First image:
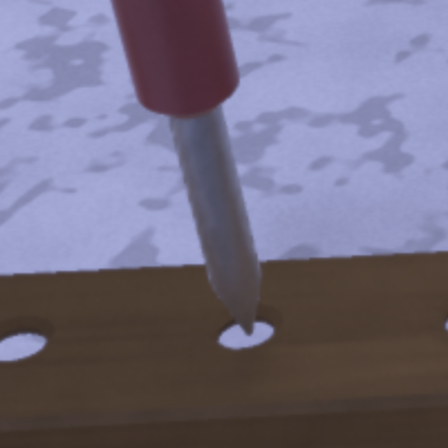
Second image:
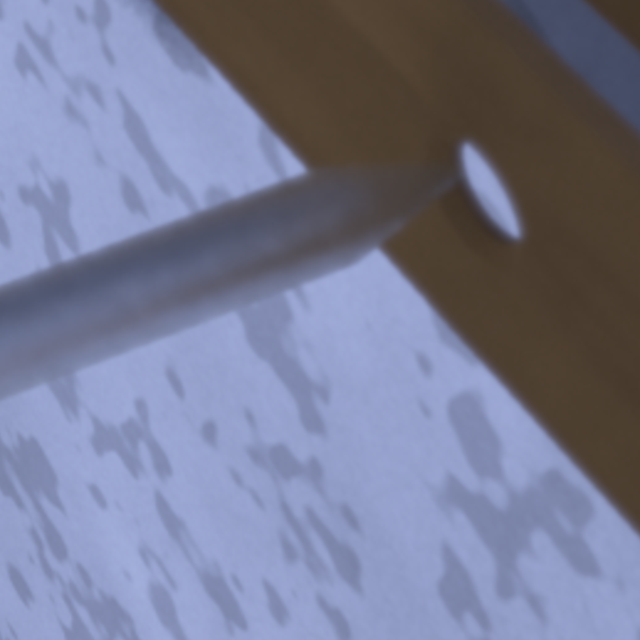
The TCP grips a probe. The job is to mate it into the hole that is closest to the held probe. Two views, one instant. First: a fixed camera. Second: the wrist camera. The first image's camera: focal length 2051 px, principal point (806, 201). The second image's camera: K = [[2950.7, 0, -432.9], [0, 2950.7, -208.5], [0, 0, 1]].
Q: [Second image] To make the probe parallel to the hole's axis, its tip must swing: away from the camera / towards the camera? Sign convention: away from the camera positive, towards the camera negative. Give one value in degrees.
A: -6.4

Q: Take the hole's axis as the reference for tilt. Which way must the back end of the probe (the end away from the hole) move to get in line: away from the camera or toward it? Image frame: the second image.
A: Away from the camera

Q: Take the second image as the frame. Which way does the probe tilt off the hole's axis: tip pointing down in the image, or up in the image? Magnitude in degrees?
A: 4.9° down

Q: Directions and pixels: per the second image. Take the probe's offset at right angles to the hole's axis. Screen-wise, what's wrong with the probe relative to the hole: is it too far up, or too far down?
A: It's too far up on the screen.

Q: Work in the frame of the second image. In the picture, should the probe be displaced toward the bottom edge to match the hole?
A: Yes

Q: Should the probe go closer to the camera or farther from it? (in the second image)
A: Farther
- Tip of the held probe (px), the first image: (249, 333)
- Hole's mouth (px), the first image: (244, 325)
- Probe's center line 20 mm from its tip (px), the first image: (212, 182)
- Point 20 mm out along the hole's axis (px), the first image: (209, 158)
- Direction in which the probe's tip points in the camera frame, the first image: [0.00, 0.76, 0.65]
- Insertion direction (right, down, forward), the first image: [0.02, 0.84, 0.53]
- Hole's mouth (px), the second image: (471, 200)
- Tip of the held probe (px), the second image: (459, 169)
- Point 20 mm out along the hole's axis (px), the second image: (134, 368)
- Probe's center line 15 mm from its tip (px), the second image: (206, 264)
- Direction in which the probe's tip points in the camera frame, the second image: [0.92, -0.28, 0.29]
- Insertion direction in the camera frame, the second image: [0.90, -0.39, 0.20]
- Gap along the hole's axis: 0.02 cm
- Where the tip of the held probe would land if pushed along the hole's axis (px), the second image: (462, 167)
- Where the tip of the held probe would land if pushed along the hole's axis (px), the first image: (249, 334)

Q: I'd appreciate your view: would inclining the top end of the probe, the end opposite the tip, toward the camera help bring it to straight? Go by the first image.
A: No

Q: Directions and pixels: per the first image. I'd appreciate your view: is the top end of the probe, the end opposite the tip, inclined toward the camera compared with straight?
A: Yes
